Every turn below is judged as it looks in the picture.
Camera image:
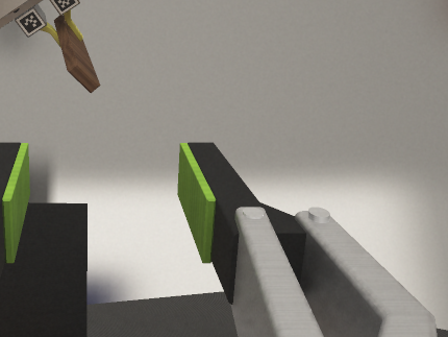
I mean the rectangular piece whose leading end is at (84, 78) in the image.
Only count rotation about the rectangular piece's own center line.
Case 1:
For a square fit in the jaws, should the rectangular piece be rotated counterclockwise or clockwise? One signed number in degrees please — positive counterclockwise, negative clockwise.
-8

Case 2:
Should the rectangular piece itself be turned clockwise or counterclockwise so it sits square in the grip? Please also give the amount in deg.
8° clockwise
